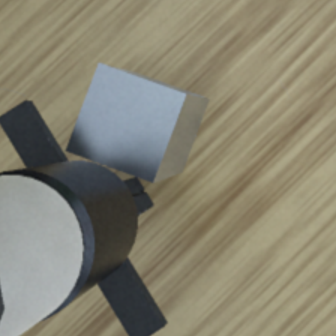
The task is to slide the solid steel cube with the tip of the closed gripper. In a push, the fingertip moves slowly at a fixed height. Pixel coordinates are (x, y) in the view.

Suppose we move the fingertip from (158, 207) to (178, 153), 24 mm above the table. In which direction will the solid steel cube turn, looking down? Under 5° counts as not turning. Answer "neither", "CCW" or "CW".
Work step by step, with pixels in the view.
In the view, it goes mostly up.
The center of mass is at (144, 122).
The push's line passes right of the center of mass.
Pushing up, right of the center of mass, turns it counterclockwise.
Answer: CCW
